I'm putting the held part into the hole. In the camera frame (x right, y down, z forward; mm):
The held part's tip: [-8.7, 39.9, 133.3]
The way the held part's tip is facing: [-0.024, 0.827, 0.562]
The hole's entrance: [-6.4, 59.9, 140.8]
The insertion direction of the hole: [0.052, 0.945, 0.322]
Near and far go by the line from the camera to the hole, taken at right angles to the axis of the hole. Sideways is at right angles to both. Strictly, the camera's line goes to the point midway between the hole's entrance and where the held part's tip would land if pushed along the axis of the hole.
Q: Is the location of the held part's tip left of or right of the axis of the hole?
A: left

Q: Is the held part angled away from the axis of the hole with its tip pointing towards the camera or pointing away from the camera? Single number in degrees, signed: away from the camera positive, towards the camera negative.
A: +16

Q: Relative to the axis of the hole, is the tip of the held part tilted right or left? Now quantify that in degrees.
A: left, 3°
